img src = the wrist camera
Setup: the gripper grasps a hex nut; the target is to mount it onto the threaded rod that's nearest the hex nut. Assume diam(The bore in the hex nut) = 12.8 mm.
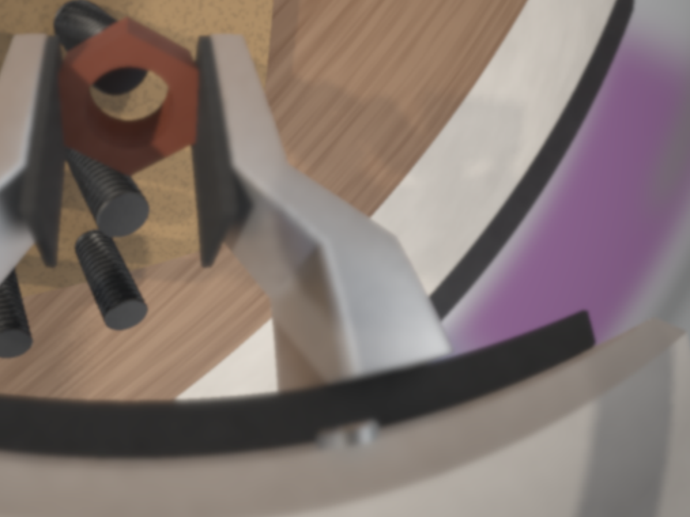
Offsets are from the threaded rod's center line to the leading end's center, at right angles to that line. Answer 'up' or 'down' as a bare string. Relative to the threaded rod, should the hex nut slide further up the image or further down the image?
up
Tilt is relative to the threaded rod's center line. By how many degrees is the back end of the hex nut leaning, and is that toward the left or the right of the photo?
20.0°, toward the left.
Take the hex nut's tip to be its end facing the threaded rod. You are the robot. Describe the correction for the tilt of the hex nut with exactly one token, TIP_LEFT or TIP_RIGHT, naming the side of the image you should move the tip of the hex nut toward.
TIP_LEFT
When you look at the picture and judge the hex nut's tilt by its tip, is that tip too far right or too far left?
The tip is too far right.
